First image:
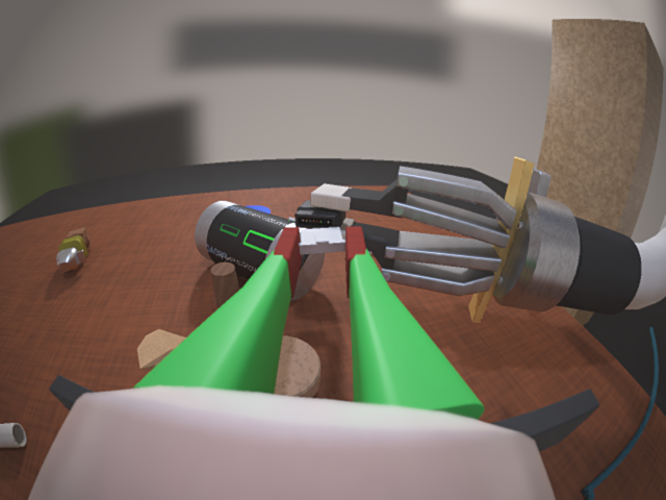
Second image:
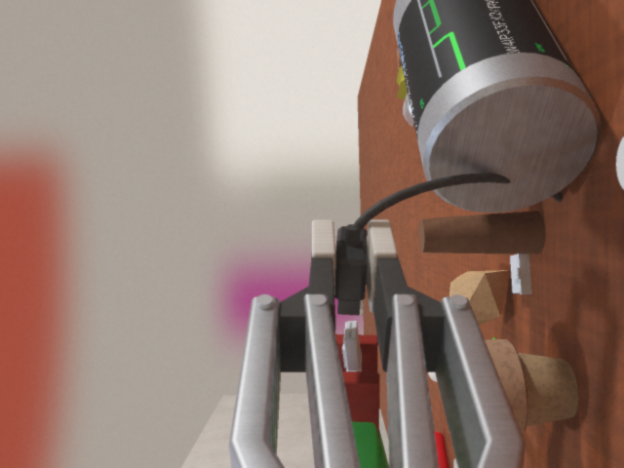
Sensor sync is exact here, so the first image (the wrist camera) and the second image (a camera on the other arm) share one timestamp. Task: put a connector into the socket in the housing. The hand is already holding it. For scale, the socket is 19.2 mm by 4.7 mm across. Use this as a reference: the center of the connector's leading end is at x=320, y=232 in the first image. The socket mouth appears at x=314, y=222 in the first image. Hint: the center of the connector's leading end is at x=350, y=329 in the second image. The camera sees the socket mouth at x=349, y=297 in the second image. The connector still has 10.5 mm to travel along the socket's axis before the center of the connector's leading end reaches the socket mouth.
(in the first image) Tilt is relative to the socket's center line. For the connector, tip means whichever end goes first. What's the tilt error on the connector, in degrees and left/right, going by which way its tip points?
18.8° left
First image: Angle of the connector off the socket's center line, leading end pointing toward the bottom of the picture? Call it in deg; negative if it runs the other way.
-9.2
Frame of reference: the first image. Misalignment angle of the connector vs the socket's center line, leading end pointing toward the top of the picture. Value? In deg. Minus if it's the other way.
+9.2
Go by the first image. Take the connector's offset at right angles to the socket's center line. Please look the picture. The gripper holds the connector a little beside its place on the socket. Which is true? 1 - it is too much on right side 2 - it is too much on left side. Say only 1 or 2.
1
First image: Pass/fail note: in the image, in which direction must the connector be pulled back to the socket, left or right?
Left
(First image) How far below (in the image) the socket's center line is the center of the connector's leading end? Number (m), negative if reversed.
+0.0010
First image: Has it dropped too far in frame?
Yes
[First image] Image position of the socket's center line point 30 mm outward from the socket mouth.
x=295, y=245
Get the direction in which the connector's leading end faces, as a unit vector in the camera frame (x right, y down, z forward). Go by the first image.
[-0.11, -0.57, 0.82]
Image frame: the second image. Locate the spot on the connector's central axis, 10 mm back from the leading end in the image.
x=353, y=354
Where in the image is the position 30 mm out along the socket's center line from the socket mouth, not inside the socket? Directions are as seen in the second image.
x=346, y=358
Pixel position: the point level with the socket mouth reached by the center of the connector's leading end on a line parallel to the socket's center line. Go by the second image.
x=351, y=306
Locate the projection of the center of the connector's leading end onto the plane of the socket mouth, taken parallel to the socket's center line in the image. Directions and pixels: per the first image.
x=325, y=224
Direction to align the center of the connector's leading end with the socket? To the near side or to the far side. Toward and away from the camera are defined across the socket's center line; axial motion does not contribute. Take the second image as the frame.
Far side
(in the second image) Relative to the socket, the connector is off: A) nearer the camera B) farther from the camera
A
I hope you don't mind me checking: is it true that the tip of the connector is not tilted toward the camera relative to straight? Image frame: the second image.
Yes
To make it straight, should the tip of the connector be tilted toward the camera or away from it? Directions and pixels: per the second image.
The tip should be tilted 19.0° toward the camera.
